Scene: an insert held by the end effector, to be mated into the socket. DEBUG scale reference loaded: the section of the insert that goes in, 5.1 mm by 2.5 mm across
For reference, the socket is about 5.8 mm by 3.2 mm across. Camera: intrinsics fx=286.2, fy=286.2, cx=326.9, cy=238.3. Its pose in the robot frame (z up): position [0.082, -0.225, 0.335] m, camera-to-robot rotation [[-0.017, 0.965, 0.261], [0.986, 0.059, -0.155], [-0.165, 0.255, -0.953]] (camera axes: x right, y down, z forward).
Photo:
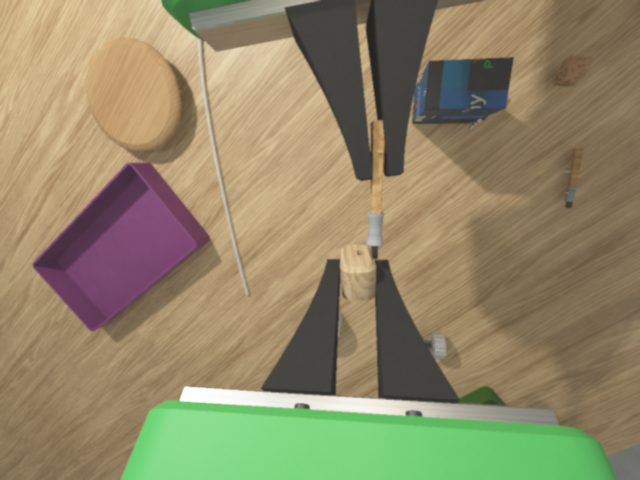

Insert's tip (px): (374, 257)
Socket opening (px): (360, 252)
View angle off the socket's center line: 65 degrees
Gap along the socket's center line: 0.4 mm
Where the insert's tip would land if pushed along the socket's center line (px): (374, 258)
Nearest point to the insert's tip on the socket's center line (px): (360, 251)
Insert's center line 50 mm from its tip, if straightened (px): (372, 140)

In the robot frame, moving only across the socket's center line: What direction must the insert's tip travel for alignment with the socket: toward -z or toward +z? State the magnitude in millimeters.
-z, 6.0 mm

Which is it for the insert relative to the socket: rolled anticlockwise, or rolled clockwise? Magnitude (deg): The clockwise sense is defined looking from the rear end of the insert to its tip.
Hard to tell from this view: probably between 16 degrees clockwise and 25 degrees anticlockwise. A closer look or another angle would help.

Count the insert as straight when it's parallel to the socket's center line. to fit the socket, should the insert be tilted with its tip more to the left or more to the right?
right

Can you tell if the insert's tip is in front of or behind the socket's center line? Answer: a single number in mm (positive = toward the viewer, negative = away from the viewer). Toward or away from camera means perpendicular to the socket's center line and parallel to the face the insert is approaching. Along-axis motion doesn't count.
+6.4

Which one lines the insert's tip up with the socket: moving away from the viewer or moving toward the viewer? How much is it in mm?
Away, 6.4 mm

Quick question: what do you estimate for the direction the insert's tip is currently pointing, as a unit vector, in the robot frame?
[1.00, 0.03, 0.01]

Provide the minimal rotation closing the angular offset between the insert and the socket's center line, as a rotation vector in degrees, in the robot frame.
[0, 8, 2]

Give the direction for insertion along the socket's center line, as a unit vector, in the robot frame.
[0.99, 0.07, -0.12]

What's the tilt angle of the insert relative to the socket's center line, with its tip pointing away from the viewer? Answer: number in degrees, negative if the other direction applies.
-8

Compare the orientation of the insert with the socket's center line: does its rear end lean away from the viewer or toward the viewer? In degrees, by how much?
Away, 8 degrees
